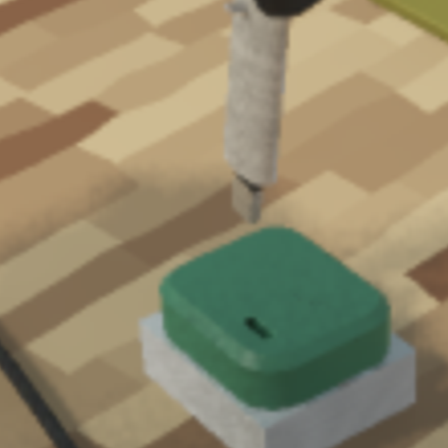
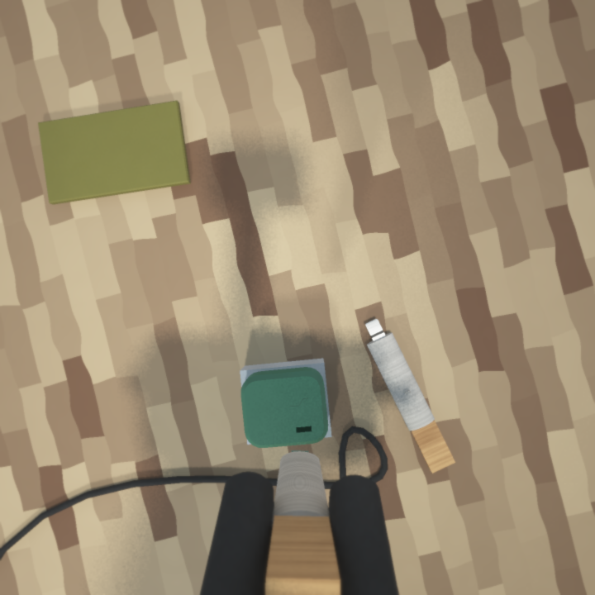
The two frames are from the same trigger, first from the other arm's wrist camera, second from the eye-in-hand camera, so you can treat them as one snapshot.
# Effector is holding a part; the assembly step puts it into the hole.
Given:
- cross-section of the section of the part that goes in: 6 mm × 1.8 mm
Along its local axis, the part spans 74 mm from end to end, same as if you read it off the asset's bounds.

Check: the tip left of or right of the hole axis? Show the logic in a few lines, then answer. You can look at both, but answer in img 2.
Tip at [299, 453], hole at [303, 429]
Gap along the axis ≈ 21.7 mm
Pushed straight in, it lands at [301, 430]
Its miss has a component of 2.6 px left
Scale that way ≈ 2.43 px/mm
Offset = 2.6 / 2.43 = 1.1 mm
Final answer: left
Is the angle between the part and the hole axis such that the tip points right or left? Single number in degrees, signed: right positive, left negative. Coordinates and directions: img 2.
-1
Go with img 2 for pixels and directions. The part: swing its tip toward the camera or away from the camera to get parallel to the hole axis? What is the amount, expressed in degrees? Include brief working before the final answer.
Tip at [299, 453]
50 mm back along its center line: [301, 519]
If it were straight, that would be at [293, 549]
The difference has a component of 29.3 px toward the camera
At about 4.57 px/mm, that's 29.3 / 4.57 = 6.4 mm
Its tail end leans asin(6.4 / 50) = 7° that way, so its tip points away from the camera
Final answer: toward, 7 deg
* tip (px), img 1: [245, 214]
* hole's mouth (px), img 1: [259, 327]
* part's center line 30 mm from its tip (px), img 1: [259, 36]
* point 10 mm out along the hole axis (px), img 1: [255, 278]
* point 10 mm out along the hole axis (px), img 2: [303, 438]
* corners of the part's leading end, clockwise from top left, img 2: [292, 450], [307, 450], [307, 455], [292, 455]
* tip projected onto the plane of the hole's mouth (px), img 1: [253, 325]
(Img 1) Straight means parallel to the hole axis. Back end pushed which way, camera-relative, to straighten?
Toward the camera.
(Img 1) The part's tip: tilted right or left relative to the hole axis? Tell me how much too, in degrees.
left, 7 deg
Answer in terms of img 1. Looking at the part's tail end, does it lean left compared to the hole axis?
no
